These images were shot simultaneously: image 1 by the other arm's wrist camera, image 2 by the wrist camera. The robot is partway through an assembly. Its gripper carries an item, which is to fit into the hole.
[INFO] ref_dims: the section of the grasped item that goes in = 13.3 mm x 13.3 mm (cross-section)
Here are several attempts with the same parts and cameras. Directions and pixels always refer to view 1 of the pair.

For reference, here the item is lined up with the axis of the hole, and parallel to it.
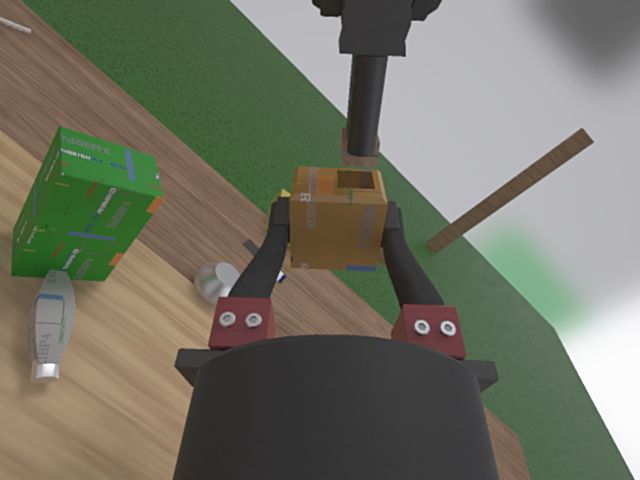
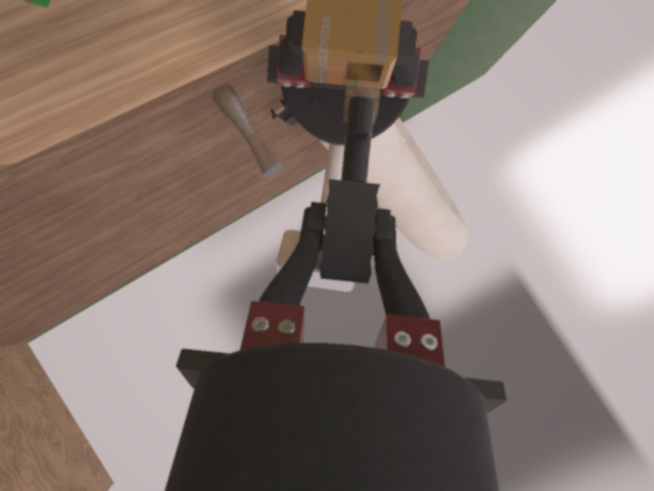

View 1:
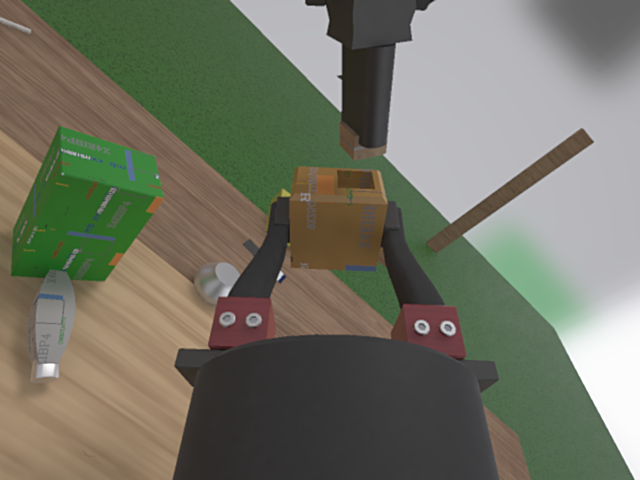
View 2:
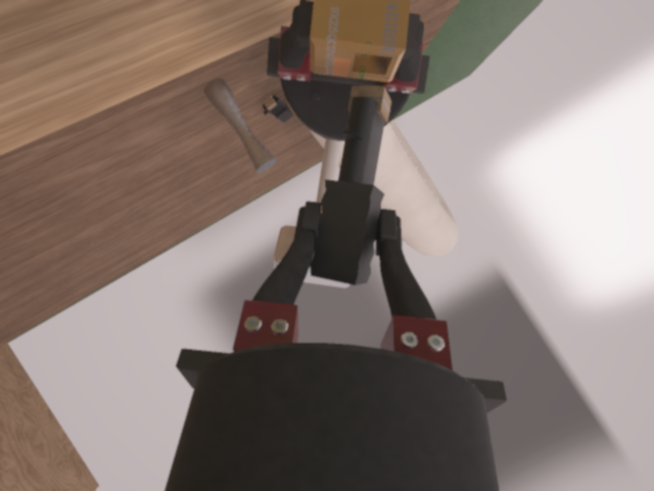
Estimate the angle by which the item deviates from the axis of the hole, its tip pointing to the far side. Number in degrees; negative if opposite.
3

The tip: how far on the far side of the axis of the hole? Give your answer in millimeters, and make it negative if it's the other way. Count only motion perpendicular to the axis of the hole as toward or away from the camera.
1

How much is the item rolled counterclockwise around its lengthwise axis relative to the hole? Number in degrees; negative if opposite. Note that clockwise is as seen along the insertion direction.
22

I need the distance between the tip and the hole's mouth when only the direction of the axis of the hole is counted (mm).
12
